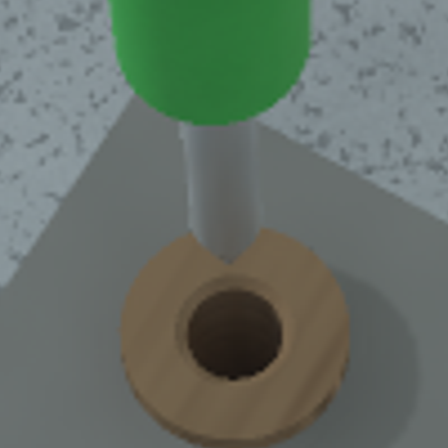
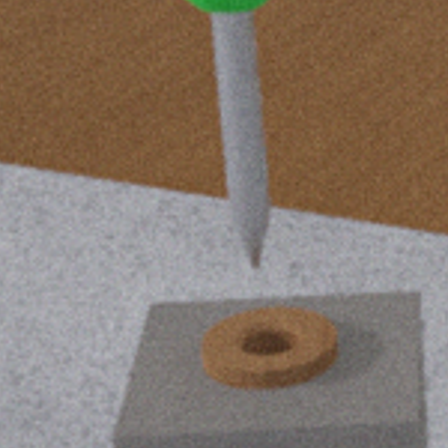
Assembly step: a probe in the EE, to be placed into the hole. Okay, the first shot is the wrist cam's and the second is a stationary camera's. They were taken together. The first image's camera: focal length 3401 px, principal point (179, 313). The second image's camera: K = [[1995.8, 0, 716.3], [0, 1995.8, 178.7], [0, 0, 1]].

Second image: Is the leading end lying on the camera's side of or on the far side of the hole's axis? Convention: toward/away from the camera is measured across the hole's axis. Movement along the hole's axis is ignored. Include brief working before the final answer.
The second image: leading end at (255, 267), hole at (269, 338)
The first image: leading end at (229, 260), hole at (234, 330)
Let g be the gap along the axis, d the offset away from the second image's camera, and s the offset to the right in the second image
s ≈ -0.9 mm
In the second image it looks 8.7 mm out along the axis: 0.88 g + 0.48 d = 8.7
In the first image it looks 4.9 mm out along the axis: 0.35 g + 0.83 d - 0.44 s = 4.9
Solving: g = 9.0 mm, d = 1.6 mm
Final answer: far side
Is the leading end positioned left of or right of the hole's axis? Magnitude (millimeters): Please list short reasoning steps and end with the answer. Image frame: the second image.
Leading end at (255, 267), hole at (269, 338)
Gap along the axis ≈ 9.0 mm
Pushed straight in, it lands at (261, 332)
Its miss has a component of 7.3 px left
Scale that way ≈ 8.34 px/mm
Offset = 7.3 / 8.34 = 0.9 mm
Final answer: left, 0.9 mm
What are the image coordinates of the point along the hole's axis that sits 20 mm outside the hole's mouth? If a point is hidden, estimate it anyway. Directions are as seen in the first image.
(226, 224)
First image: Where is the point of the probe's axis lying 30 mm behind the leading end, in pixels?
(215, 78)
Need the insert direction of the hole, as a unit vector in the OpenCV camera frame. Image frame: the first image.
[0.04, 0.35, 0.93]
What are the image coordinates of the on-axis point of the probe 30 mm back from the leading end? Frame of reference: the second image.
(234, 35)
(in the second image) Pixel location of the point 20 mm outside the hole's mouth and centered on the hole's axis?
(256, 190)
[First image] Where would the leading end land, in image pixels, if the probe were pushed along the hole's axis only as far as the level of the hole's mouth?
(232, 306)
